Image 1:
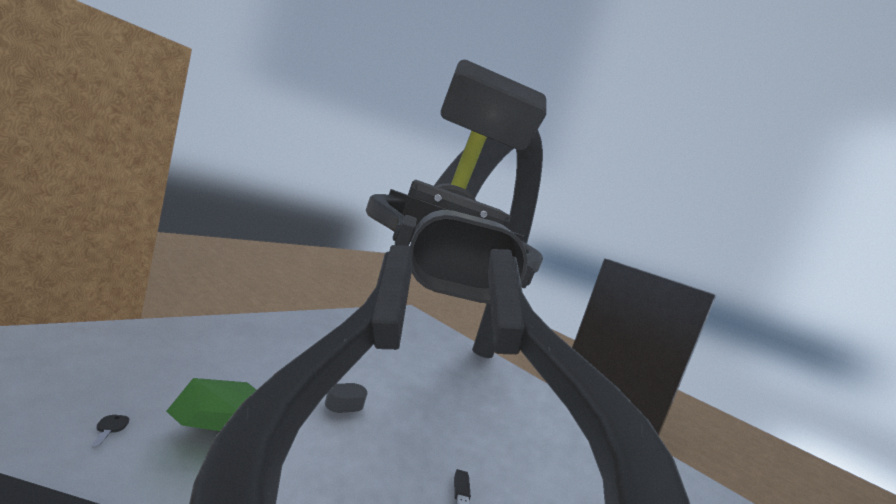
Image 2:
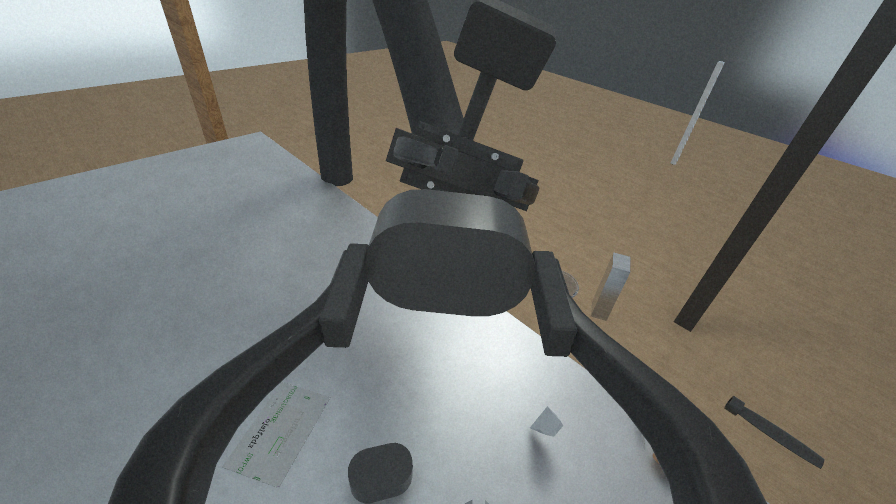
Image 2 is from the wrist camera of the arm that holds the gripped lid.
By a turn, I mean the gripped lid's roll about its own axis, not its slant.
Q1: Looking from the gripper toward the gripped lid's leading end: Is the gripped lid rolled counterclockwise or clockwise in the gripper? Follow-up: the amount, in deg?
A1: Clockwise, 5°
